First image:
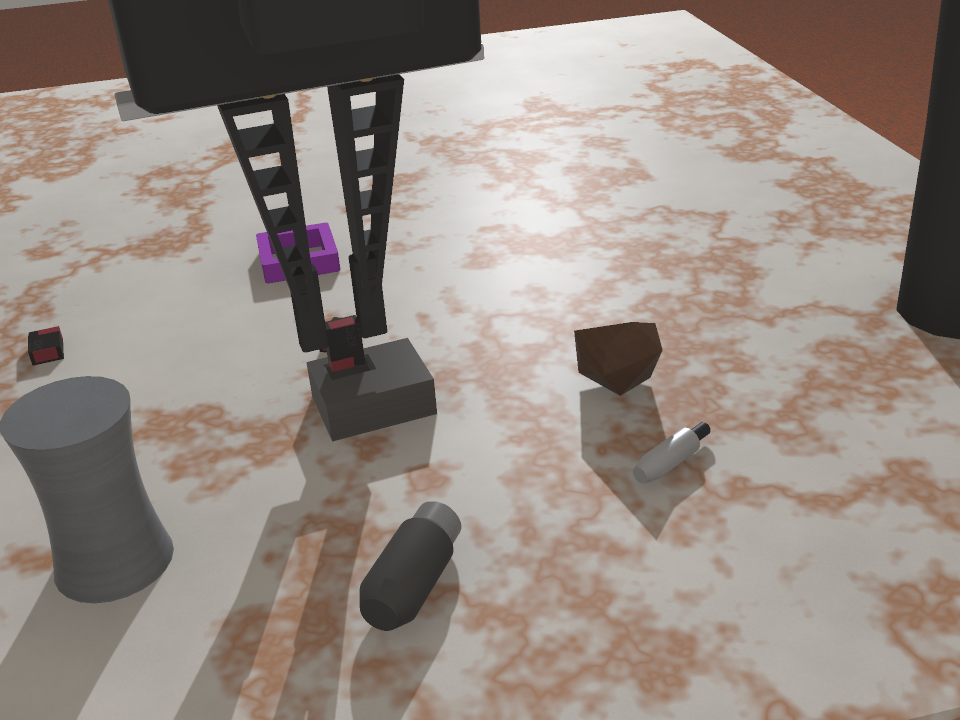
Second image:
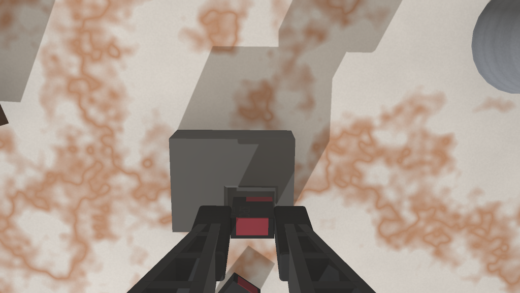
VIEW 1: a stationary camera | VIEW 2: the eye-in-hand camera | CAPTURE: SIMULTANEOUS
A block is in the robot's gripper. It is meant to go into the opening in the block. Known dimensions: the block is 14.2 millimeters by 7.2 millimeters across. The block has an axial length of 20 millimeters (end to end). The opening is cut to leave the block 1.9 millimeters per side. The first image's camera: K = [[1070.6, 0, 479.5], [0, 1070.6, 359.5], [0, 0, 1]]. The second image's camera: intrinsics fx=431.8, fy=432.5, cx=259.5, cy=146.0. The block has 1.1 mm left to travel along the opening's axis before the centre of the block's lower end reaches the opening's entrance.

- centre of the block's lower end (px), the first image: (347, 364)
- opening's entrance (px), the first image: (349, 367)
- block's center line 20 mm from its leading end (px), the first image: (341, 323)
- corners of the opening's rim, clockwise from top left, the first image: (325, 365), (366, 355), (373, 368), (331, 378)
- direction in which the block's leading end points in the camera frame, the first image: [0.06, 0.84, 0.54]
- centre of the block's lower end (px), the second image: (252, 205)
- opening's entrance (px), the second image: (251, 202)
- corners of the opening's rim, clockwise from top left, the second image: (226, 188), (275, 188), (275, 216), (226, 216)
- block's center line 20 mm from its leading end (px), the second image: (252, 227)
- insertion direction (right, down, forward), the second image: [-0.01, -0.22, 0.98]
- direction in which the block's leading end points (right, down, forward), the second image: [-0.01, -0.22, 0.98]
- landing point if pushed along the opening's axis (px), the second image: (252, 204)
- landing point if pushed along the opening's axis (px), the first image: (347, 366)
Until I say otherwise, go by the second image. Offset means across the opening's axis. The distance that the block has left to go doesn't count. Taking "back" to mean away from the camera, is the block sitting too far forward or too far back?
too far back
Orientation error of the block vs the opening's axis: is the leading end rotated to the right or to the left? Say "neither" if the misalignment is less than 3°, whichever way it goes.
neither
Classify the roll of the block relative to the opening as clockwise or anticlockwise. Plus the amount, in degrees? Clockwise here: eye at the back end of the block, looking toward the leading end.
0°
